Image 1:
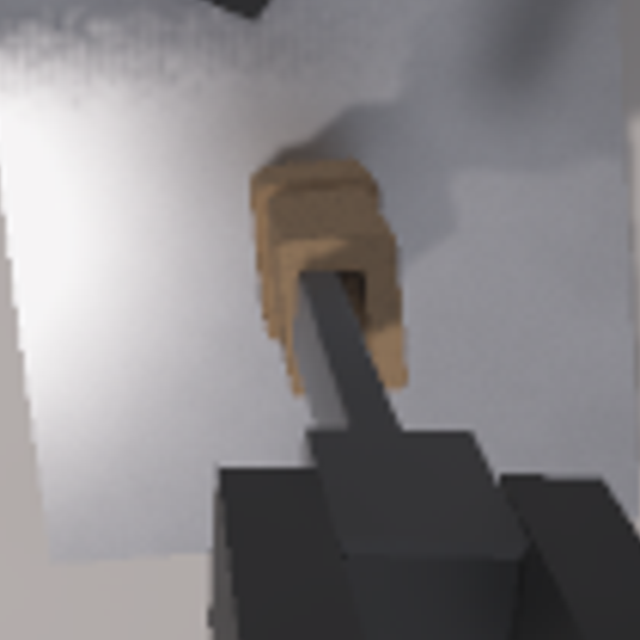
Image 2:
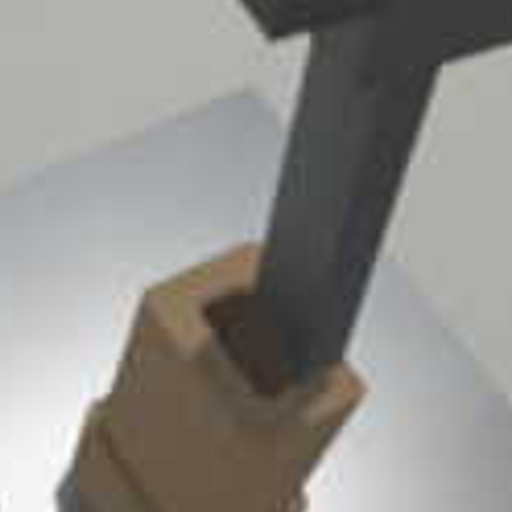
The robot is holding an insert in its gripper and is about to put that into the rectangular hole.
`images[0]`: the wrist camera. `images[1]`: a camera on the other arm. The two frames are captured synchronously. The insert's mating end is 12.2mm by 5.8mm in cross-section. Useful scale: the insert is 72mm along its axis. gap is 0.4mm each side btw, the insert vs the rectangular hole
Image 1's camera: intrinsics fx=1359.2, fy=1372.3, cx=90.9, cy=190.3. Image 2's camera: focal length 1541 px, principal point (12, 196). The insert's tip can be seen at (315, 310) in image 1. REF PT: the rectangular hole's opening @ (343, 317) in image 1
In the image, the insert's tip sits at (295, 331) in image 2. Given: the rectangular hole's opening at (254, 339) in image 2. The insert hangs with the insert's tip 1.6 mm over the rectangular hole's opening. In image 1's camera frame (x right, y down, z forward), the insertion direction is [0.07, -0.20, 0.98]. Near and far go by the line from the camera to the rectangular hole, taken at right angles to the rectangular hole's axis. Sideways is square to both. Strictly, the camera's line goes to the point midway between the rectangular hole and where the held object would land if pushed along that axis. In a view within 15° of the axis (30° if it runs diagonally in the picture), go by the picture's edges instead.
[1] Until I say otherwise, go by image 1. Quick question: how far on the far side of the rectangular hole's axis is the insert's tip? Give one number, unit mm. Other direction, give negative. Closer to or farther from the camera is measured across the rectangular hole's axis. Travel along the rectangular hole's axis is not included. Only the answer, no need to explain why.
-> -3
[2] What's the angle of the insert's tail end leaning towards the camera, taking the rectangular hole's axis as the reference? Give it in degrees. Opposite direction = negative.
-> -7
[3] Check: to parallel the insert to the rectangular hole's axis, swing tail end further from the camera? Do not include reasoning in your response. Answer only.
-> no
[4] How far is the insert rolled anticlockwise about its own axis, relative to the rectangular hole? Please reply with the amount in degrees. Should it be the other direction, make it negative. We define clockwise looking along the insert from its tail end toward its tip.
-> -8
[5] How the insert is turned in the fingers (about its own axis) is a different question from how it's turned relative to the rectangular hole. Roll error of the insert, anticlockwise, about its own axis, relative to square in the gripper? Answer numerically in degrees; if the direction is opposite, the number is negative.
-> 0
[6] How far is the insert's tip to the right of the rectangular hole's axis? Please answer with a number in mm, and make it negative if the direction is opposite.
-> -3
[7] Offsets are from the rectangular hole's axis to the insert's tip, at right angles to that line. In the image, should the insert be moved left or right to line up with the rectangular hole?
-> Right
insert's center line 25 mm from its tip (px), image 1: (342, 392)
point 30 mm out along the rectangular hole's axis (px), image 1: (372, 390)
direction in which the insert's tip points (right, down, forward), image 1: [0.02, -0.31, 0.95]
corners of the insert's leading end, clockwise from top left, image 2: (253, 299), (290, 287), (339, 363), (301, 376)
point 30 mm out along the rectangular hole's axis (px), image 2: (327, 188)
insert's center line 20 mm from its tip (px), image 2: (326, 220)
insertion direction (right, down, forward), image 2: [-0.10, 0.56, 0.82]
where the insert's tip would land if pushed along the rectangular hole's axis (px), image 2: (291, 337)
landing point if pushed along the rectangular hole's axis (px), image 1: (313, 307)
